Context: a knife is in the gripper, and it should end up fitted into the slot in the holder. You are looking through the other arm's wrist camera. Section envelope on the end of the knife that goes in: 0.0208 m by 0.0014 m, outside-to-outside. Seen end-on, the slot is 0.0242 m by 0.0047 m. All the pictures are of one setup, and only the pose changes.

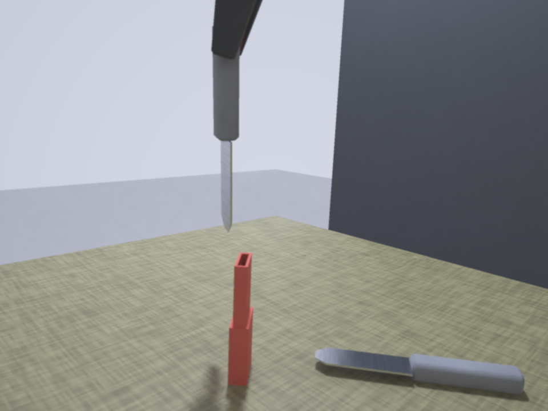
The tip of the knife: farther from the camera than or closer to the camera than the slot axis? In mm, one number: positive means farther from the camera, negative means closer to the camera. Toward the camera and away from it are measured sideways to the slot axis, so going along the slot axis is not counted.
31
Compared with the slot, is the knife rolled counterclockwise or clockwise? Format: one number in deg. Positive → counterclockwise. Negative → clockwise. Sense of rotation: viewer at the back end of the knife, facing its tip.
26
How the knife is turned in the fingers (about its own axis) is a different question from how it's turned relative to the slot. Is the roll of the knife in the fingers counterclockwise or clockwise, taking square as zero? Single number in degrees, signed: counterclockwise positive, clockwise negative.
26
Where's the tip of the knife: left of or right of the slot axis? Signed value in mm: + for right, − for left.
-12
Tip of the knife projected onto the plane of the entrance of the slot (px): [226, 244]
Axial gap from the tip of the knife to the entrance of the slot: 11 mm

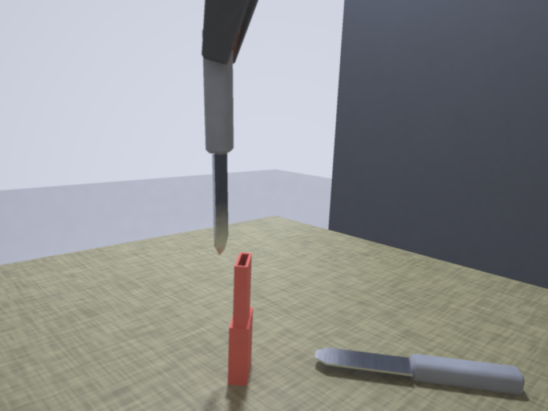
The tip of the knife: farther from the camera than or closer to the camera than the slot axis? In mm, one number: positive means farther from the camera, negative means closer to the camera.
2
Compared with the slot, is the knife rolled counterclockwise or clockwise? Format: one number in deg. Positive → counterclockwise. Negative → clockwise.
-12
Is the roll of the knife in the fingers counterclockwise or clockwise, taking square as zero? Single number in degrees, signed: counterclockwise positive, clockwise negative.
-12
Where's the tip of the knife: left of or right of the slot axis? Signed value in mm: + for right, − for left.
-14
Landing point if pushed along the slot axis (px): [221, 257]
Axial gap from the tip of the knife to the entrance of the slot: 4 mm

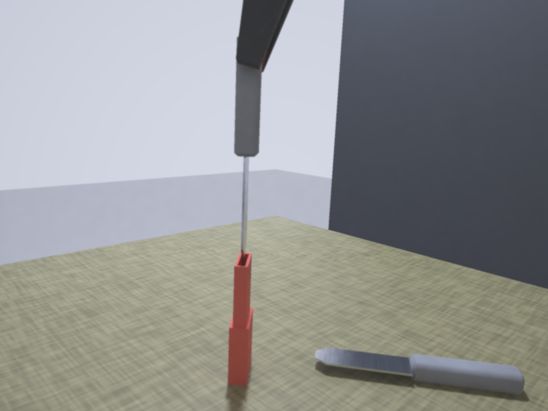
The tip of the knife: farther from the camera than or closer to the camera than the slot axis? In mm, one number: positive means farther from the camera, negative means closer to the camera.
0
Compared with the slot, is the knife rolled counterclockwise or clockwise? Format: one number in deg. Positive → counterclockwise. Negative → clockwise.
0
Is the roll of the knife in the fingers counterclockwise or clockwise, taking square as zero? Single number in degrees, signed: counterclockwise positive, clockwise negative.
0
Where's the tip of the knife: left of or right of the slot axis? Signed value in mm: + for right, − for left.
0
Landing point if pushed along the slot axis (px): [243, 259]
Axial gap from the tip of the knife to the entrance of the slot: 1 mm

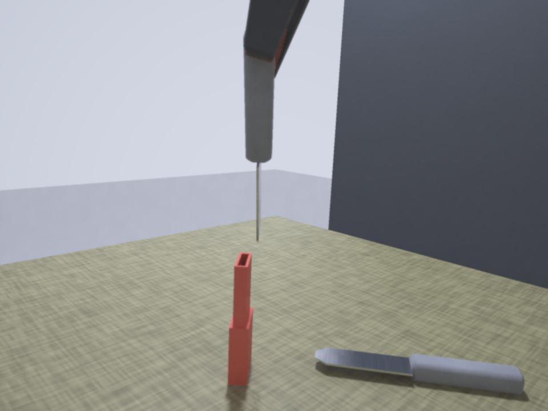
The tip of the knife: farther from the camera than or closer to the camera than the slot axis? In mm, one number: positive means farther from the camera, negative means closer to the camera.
10
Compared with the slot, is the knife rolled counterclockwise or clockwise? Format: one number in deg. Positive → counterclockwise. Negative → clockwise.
1
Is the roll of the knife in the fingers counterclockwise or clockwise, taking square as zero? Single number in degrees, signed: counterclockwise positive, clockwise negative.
0
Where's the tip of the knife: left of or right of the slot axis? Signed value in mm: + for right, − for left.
9
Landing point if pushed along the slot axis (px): [258, 254]
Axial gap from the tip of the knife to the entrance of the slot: 11 mm

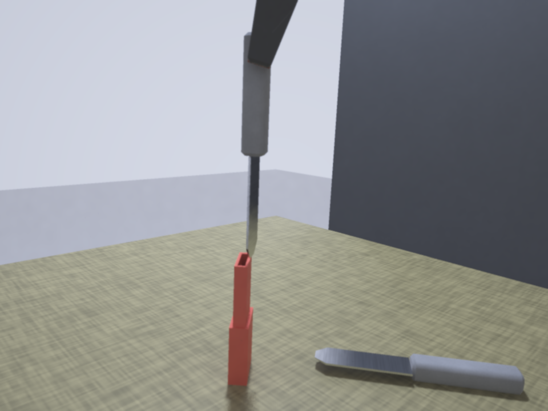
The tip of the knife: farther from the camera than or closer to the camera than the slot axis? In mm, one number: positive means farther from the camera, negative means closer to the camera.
0
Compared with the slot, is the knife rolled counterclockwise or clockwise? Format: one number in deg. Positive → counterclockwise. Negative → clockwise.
-11
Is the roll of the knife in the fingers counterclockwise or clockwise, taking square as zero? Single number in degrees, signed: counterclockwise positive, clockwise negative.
-17
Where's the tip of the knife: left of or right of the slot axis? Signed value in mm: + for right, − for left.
5
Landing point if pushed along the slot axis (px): [251, 259]
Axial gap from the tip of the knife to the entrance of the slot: 2 mm

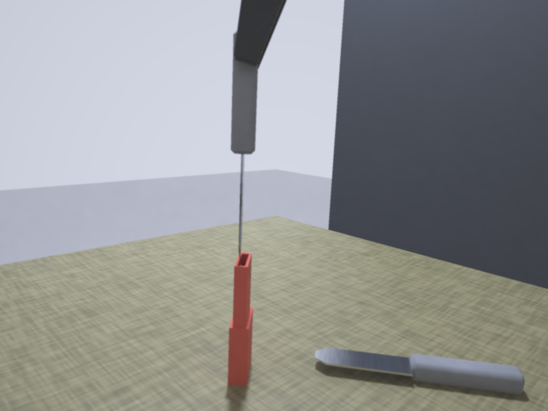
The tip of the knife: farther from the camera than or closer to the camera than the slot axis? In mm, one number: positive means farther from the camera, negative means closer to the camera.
-1
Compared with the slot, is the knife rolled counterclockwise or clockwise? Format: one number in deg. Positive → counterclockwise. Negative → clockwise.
4
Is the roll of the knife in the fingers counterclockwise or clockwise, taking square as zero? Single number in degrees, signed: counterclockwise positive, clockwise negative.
0
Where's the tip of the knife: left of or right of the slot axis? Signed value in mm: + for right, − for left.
-2
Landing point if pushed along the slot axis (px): [239, 259]
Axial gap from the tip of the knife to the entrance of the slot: 3 mm

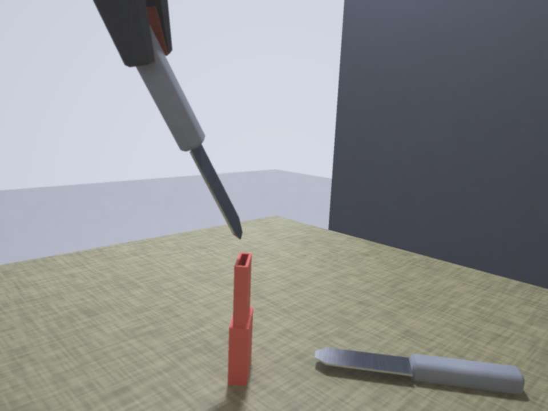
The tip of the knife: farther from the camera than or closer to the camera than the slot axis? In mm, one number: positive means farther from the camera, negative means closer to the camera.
2
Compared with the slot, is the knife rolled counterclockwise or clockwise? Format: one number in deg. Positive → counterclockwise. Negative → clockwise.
-3
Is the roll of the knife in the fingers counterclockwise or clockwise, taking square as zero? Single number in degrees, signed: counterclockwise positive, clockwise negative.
5
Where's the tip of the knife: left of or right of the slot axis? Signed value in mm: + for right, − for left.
-2
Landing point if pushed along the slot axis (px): [240, 258]
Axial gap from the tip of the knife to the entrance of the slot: 15 mm

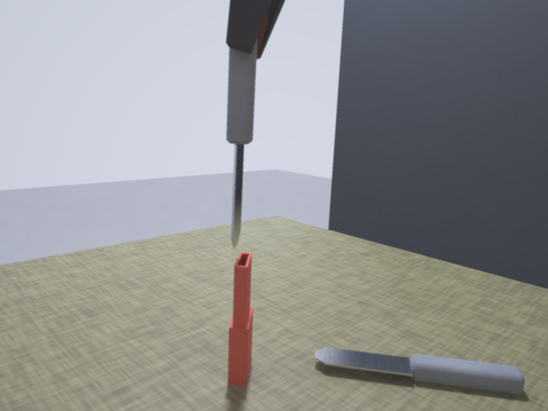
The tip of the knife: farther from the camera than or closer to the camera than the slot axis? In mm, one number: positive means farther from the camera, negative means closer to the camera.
-2
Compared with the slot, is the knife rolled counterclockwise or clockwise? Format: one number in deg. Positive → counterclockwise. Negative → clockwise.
-6
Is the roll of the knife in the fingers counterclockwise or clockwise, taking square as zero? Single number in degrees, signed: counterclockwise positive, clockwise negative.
0
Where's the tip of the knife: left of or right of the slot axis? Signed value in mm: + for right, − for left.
-5
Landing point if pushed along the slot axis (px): [235, 260]
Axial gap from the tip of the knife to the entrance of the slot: 9 mm
